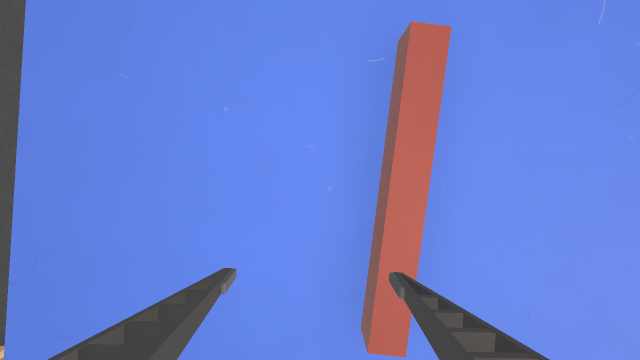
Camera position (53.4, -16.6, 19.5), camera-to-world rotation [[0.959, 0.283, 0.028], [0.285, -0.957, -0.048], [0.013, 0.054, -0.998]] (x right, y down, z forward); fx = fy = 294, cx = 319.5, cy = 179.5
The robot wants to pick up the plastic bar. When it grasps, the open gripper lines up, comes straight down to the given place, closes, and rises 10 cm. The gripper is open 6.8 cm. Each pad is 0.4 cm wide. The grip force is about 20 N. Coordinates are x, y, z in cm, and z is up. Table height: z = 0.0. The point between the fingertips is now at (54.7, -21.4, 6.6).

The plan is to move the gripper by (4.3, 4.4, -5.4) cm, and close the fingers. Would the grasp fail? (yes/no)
no

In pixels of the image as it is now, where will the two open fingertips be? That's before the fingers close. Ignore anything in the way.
(344, 193) and (452, 196)

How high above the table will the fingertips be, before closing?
1.2 cm

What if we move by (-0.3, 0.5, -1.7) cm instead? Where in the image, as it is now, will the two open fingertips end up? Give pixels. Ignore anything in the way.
(243, 250) and (378, 254)

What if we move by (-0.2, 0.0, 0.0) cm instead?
(232, 272) and (385, 275)

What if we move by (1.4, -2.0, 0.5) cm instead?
(251, 330) and (408, 334)

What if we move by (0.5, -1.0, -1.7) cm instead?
(249, 281) and (384, 284)
